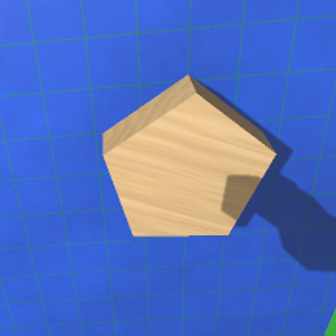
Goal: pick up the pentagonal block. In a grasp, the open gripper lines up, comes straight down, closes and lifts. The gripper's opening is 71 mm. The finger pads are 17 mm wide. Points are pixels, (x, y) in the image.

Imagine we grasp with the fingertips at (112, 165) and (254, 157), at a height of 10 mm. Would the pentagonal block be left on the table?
Yes
